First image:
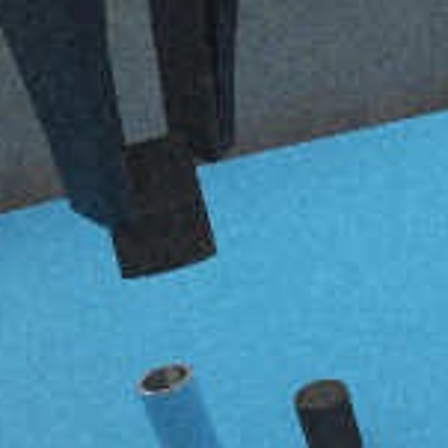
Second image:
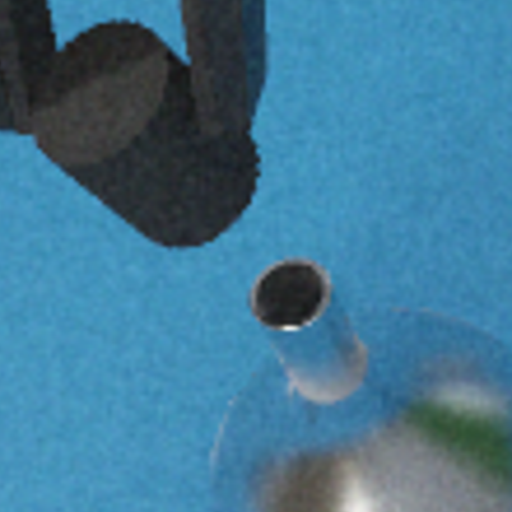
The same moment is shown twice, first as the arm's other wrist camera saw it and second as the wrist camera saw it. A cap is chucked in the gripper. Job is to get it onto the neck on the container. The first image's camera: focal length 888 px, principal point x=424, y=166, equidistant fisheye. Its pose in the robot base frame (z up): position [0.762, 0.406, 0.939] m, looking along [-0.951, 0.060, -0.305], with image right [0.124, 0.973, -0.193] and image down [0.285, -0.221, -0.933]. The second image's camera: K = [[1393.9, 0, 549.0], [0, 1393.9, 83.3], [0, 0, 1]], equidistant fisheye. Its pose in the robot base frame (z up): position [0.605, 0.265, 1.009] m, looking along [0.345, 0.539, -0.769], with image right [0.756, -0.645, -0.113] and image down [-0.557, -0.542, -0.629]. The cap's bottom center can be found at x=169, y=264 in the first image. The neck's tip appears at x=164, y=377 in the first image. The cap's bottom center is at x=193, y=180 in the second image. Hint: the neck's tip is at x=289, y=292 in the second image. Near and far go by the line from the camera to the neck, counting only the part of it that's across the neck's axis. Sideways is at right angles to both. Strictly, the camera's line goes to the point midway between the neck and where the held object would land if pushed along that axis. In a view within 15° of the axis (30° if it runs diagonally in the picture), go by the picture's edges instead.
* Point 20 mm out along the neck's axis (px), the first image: x=129, y=277
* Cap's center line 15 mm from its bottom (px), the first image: x=147, y=179
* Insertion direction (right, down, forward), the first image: [0.19, 0.93, 0.30]
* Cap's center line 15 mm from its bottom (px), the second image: x=128, y=120
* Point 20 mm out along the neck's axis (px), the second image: x=243, y=201
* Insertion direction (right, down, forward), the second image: [0.11, 0.63, 0.77]
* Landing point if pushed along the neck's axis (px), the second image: x=242, y=271
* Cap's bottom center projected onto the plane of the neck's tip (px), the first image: x=202, y=363
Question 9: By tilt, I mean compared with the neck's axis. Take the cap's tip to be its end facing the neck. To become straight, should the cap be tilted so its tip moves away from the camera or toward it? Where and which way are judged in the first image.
It should be tilted so its tip moves away from the camera.
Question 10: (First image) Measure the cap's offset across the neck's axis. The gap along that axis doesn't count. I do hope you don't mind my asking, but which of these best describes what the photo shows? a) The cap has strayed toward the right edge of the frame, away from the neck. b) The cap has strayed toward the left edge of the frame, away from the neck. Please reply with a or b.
a
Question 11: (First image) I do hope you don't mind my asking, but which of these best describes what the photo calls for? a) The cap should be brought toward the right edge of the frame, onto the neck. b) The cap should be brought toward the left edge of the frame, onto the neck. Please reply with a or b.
b
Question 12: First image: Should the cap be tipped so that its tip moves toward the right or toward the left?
Its tip should move toward the right.
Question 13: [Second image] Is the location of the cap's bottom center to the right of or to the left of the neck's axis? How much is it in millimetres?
4.0 mm left
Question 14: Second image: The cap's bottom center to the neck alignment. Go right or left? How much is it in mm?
4.0 mm right
